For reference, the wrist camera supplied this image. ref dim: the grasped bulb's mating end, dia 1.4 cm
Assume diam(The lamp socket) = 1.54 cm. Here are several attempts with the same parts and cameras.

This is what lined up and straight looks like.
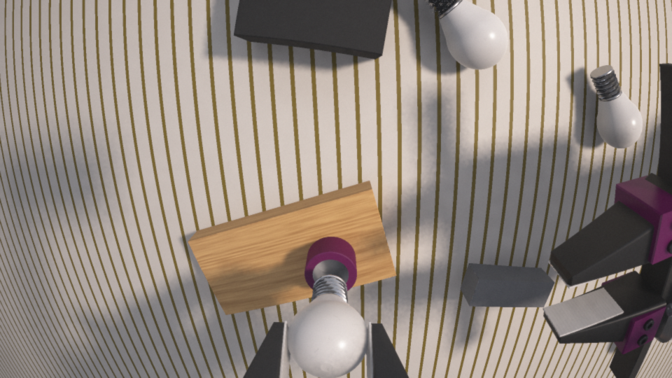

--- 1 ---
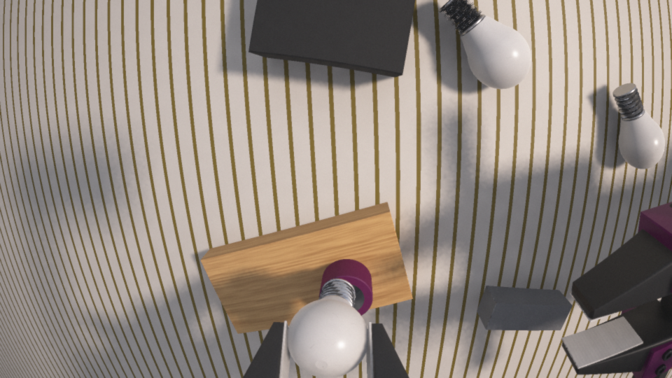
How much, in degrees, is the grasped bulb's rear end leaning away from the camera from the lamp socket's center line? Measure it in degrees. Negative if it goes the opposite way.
-2
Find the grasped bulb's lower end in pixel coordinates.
(338, 292)
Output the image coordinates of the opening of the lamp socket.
(345, 299)

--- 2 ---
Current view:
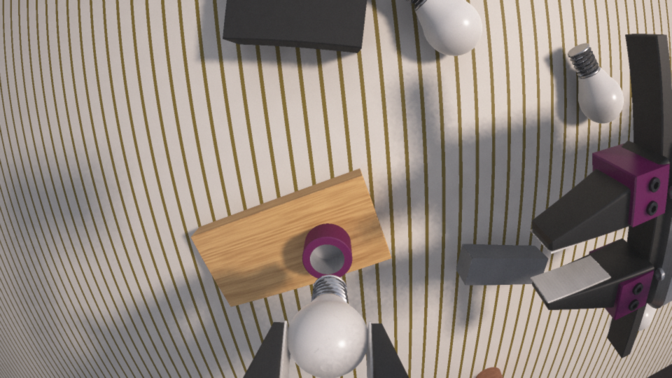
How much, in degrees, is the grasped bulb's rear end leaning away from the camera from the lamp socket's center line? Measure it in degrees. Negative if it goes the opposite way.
0
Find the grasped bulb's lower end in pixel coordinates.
(330, 288)
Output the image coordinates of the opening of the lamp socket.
(327, 259)

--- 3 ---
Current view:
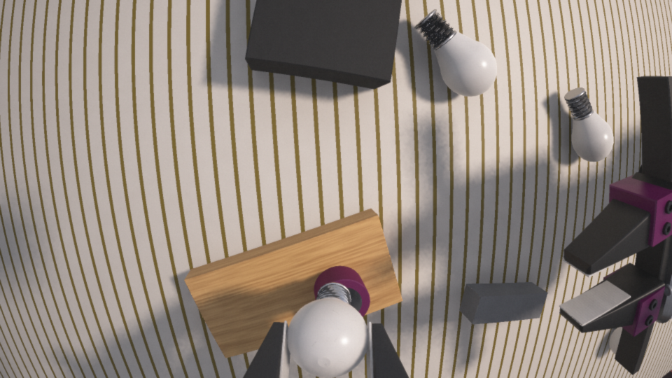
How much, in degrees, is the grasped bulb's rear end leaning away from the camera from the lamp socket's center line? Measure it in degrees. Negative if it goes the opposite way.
-3
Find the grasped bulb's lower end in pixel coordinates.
(334, 296)
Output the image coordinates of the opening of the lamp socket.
(343, 303)

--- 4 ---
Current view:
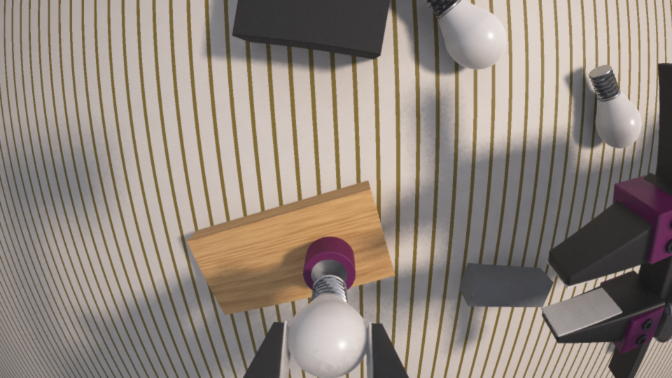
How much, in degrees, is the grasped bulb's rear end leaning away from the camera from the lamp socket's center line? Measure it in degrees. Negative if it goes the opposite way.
0
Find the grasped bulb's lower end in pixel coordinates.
(329, 288)
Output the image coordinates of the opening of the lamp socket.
(329, 275)

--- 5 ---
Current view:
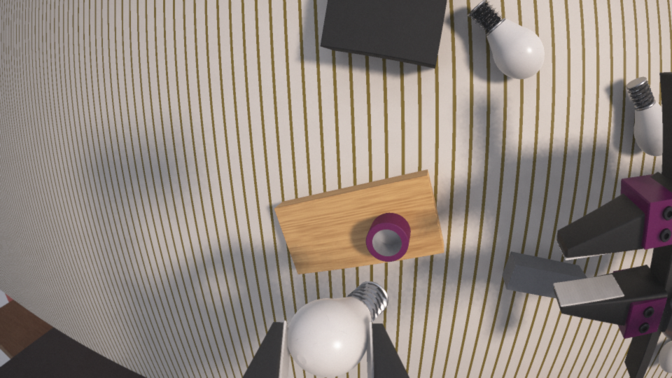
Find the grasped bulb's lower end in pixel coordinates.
(373, 296)
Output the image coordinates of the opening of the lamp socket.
(386, 243)

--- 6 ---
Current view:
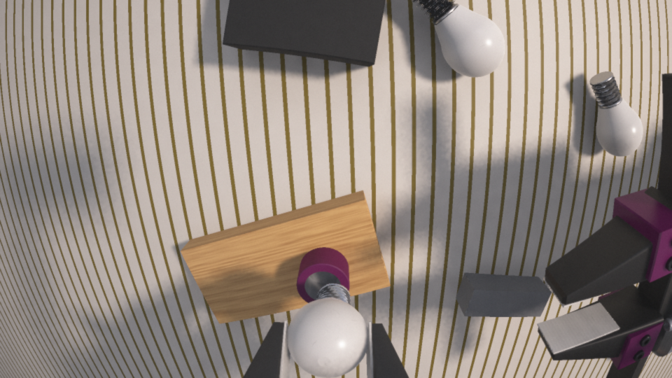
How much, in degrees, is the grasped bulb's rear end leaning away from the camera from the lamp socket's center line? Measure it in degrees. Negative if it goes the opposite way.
-9
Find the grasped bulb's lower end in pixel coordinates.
(334, 297)
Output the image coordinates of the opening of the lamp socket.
(322, 286)

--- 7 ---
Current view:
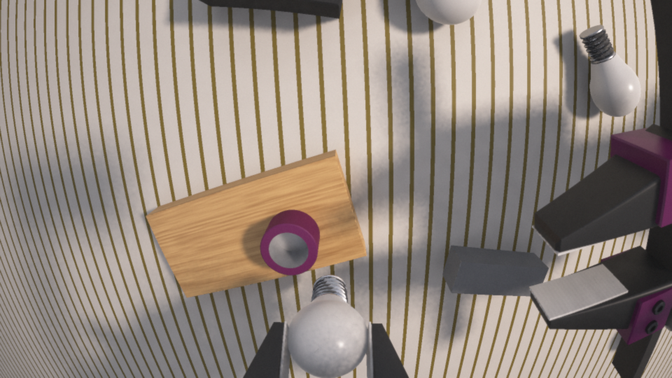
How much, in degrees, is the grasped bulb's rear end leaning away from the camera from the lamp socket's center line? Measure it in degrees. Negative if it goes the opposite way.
0
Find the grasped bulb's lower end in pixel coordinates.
(330, 288)
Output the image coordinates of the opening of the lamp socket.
(288, 250)
